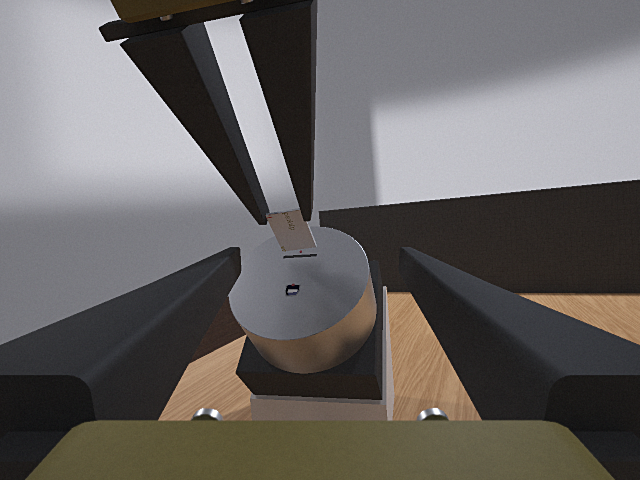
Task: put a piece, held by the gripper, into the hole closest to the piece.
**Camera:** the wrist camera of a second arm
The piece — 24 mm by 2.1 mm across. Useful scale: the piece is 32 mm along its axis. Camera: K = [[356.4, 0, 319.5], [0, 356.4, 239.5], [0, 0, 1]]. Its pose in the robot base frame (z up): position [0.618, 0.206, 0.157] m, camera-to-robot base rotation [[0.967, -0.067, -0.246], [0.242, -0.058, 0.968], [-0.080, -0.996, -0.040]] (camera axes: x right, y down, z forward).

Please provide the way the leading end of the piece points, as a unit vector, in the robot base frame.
[0.06, 0.63, -0.77]
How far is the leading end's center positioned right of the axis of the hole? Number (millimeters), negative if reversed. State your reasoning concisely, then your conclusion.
Leading end at (299, 248), hole at (299, 256)
Gap along the axis ≈ 8.5 mm
Pushed straight in, it lands at (302, 257)
Its miss has a component of 2.5 px right
Scale that way ≈ 1.45 px/mm
Offset = 2.5 / 1.45 = 1.7 mm
=> 1.7
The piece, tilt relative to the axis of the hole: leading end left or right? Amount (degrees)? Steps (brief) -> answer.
Leading end at (299, 248)
30 mm back along its center line: (284, 213)
If it were straight, that would be at (286, 215)
The difference has a component of 1.8 px left
At about 1.62 px/mm, that's 1.8 / 1.62 = 1.1 mm
Its rear end leans asin(1.1 / 30) = 2° that way, so its leading end points right
=> 2° right
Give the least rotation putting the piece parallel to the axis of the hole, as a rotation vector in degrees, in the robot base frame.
[3, 3, 2]
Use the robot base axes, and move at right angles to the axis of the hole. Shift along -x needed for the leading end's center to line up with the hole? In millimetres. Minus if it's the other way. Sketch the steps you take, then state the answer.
Move right ≈ -1.7 mm, along [0.91, 0.31, 0.28]
Move farther from the camera ≈ 1.9 mm, along [-0.42, 0.68, 0.61]
x: -1.7 × 0.91 + 1.9 × -0.42 = -2.3 mm
=> 2.3
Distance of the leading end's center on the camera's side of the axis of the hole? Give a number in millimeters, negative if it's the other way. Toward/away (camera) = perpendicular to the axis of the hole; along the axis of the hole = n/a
1.9
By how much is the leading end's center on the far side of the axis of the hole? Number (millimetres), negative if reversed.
-1.9
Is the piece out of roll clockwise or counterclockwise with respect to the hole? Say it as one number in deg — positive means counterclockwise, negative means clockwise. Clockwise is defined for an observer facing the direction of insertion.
2
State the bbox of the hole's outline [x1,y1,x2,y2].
[282, 253, 317, 258]
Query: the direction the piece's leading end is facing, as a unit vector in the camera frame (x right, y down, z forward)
[0.28, 0.73, 0.63]
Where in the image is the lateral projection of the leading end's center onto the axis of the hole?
(296, 247)
